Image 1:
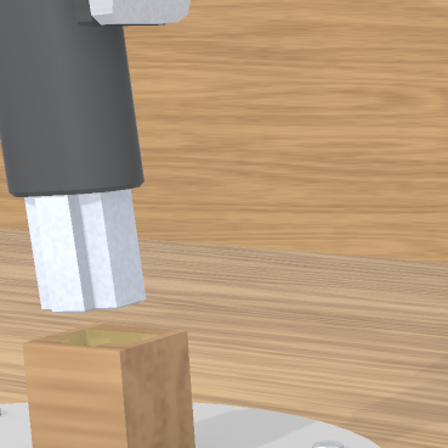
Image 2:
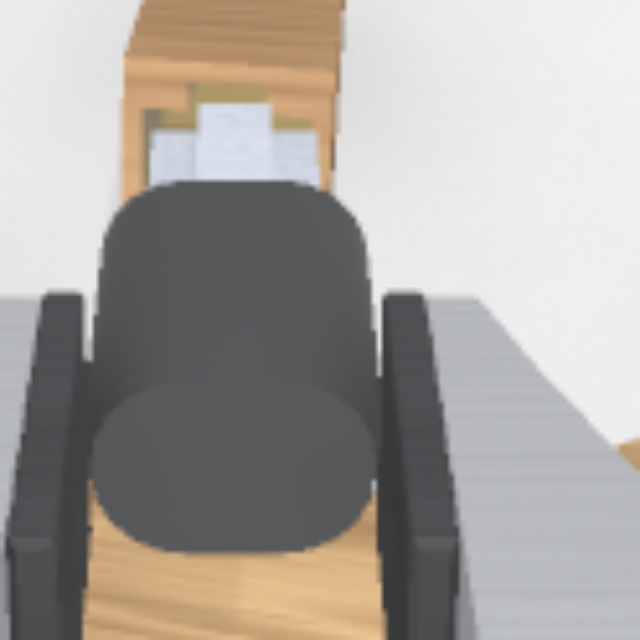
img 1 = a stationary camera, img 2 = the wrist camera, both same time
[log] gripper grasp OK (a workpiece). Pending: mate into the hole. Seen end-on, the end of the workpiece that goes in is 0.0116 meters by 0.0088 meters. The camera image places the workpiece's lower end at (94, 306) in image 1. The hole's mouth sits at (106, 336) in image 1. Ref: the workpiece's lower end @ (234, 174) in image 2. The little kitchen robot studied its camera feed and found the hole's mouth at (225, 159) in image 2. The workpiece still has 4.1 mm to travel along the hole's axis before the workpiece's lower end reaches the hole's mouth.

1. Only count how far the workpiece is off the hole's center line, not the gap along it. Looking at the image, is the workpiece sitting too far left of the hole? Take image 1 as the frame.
Yes
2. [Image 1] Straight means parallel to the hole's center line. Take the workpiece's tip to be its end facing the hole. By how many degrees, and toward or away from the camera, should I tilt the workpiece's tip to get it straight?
3 degrees, away from the camera.
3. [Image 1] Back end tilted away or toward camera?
away
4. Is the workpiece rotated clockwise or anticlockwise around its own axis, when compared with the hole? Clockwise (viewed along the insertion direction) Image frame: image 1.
Anticlockwise
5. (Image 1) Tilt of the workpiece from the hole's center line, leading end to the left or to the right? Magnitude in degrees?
Right, 3°
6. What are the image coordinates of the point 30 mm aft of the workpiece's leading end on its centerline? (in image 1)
(59, 72)
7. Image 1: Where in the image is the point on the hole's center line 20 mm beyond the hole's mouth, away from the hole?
(93, 184)
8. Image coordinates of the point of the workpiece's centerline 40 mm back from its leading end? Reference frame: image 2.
(233, 439)
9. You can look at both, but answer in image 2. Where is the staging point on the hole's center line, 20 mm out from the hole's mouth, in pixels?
(201, 273)
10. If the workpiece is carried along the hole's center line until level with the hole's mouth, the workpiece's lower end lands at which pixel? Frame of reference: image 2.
(238, 152)
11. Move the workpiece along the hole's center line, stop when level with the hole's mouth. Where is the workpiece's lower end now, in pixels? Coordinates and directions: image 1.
(97, 337)
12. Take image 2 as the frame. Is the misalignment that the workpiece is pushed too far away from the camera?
No
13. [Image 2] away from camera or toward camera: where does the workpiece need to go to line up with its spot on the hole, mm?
away from camera, 0.8 mm
